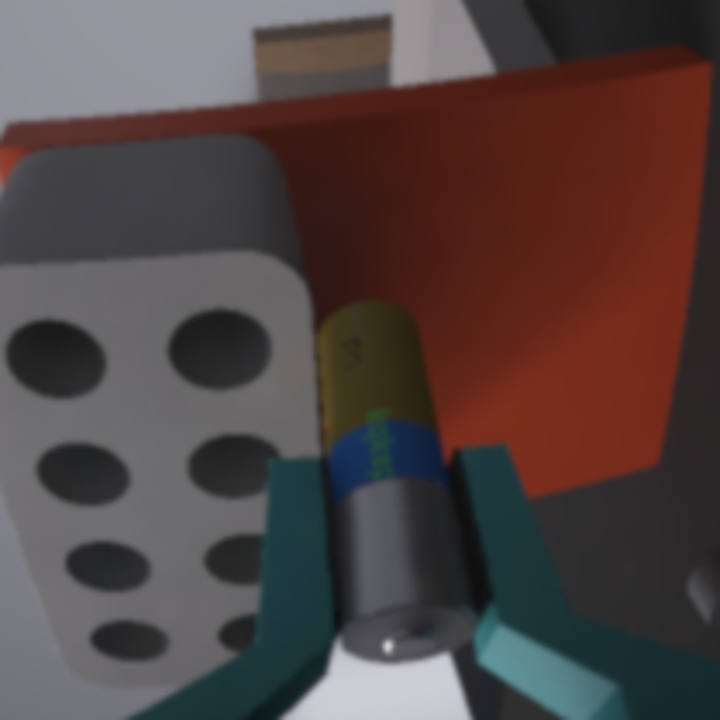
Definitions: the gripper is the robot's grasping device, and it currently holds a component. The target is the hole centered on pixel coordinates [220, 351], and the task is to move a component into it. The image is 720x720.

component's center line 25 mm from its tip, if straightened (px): [403, 448]
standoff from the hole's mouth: 2 mm
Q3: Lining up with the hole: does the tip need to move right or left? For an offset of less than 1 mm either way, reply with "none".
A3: left
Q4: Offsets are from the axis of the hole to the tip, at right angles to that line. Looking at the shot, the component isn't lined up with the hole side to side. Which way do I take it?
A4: Left
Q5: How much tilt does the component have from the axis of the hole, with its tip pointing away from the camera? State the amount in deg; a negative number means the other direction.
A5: -6
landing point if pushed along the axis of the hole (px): [366, 328]
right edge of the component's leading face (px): [417, 328]
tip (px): [368, 335]
